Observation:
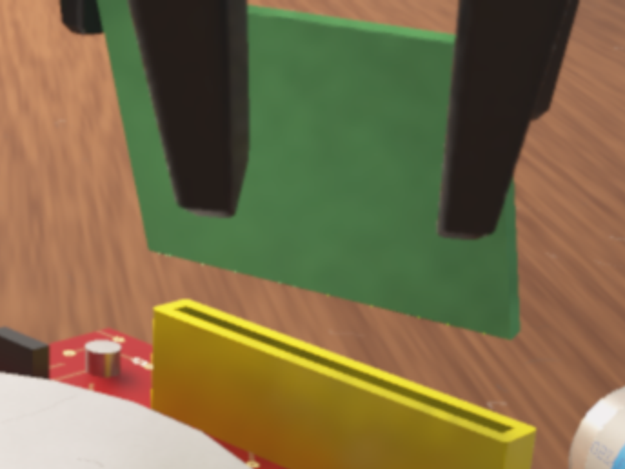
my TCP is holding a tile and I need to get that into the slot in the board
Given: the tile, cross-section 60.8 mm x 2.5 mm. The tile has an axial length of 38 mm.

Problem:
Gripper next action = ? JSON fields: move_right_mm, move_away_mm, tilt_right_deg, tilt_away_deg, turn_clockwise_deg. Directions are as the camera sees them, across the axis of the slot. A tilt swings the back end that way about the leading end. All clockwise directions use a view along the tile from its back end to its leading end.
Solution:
{"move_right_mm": 2.1, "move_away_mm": 0.3, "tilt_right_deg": 10, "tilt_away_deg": 12, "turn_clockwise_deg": 6}
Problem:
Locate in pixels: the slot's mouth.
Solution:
(331, 364)
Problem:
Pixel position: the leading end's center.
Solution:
(322, 289)
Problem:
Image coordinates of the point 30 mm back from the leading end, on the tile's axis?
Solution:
(295, 80)
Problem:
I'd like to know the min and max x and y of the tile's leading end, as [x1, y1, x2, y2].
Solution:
[149, 244, 519, 341]
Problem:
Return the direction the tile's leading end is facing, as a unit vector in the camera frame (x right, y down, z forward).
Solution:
[0.10, 0.77, 0.63]
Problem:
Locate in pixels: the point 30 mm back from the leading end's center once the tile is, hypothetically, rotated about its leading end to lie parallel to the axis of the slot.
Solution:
(339, 65)
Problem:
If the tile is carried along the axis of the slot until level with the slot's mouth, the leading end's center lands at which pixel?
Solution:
(316, 363)
